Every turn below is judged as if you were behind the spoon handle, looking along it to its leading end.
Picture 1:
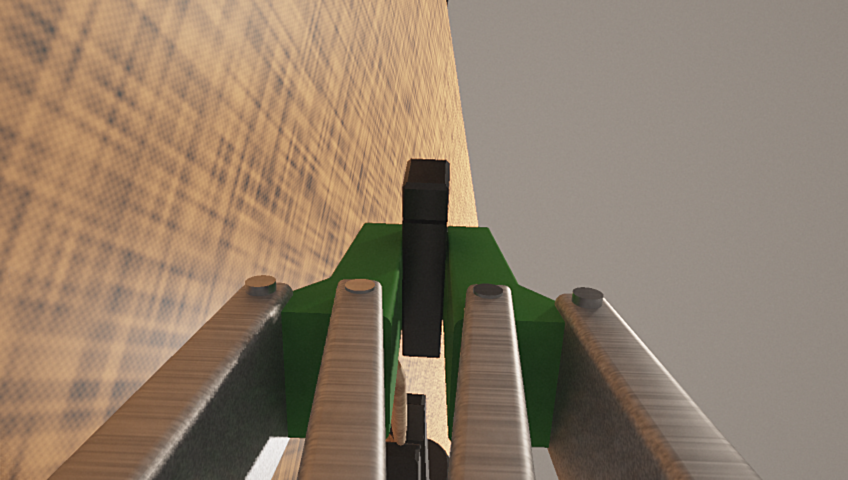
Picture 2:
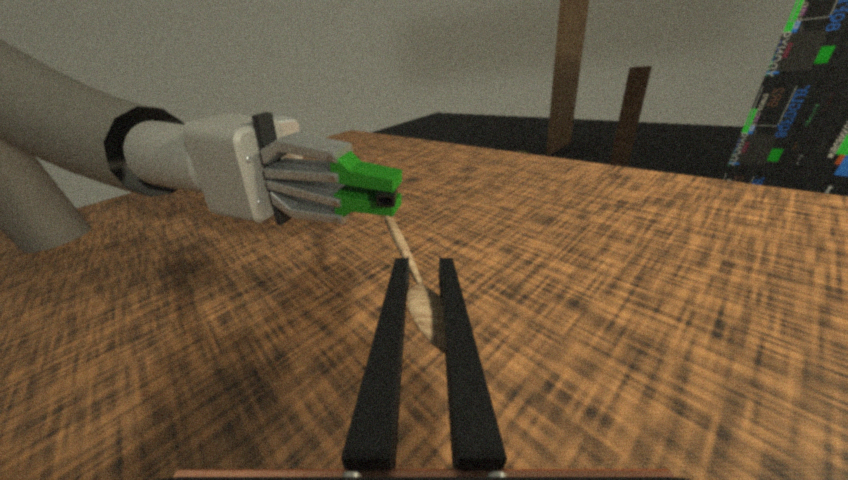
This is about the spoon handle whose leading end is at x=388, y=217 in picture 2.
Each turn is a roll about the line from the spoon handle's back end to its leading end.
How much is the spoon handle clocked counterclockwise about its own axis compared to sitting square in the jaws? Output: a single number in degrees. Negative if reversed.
-32
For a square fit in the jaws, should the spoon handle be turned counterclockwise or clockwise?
counterclockwise
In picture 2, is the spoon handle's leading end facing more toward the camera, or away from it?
away
